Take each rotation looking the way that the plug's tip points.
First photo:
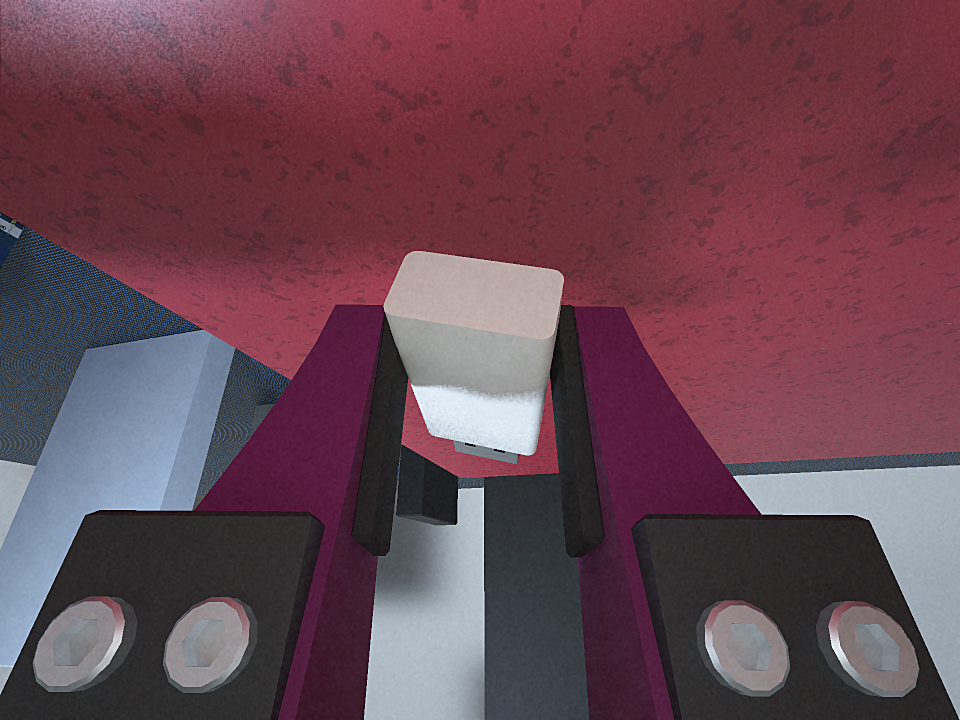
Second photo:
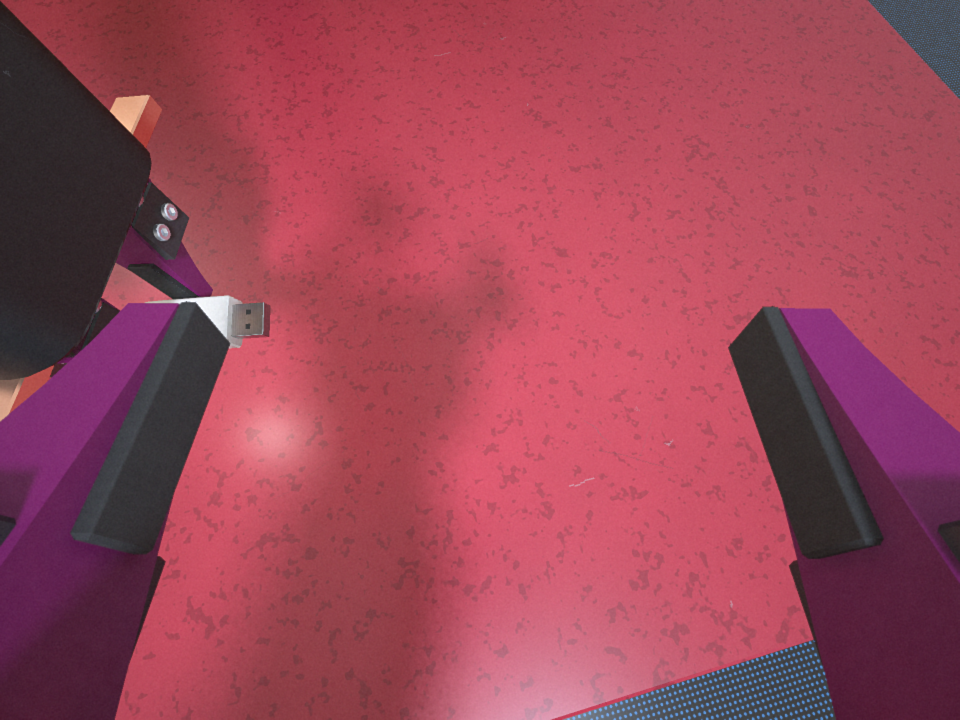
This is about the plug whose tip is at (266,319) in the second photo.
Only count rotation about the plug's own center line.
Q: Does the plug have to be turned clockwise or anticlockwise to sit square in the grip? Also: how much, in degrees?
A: 13 degrees anticlockwise
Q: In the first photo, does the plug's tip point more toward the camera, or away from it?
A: away
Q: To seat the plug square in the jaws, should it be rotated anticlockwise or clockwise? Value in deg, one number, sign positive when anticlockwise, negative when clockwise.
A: 13
